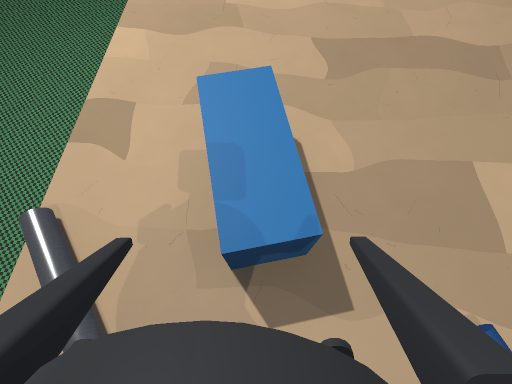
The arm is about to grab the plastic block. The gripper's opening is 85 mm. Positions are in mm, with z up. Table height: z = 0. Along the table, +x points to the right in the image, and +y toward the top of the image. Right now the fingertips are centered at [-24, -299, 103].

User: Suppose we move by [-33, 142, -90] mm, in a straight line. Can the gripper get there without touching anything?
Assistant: No.
